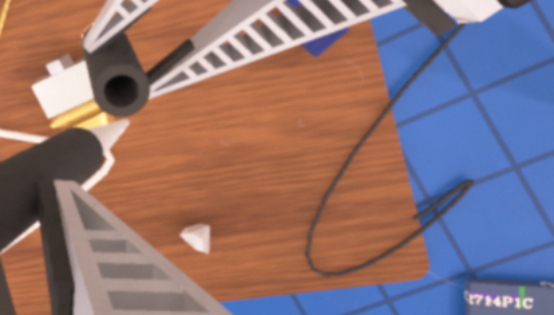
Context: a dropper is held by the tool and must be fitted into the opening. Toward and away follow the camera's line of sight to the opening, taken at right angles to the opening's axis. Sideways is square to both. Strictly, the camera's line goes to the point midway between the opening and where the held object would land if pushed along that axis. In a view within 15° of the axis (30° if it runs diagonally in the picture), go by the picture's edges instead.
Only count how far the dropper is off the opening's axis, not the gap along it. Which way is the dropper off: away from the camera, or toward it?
away
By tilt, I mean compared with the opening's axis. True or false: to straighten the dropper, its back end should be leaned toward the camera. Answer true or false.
false
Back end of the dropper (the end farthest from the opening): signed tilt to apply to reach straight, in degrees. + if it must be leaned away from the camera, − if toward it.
22°
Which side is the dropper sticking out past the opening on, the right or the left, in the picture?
left
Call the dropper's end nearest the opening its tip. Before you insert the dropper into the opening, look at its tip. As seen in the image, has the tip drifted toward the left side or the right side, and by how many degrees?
The right side, 13 degrees
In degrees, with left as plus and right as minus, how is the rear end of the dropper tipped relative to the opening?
+13°
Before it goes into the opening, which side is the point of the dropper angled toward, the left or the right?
It's angled toward the right.
